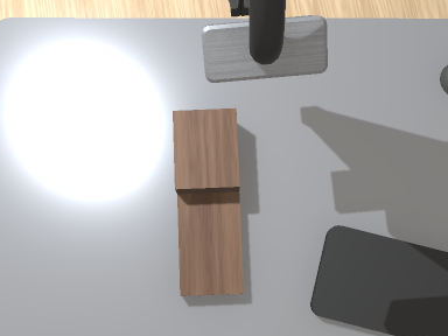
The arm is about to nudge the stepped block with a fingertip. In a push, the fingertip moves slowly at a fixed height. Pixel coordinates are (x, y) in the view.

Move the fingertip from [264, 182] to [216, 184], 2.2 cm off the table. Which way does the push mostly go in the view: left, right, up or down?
left

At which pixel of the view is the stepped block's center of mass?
[208, 185]

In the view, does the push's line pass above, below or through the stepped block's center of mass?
Through it

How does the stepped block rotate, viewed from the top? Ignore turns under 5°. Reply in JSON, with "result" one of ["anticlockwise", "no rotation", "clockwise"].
{"result": "no rotation"}
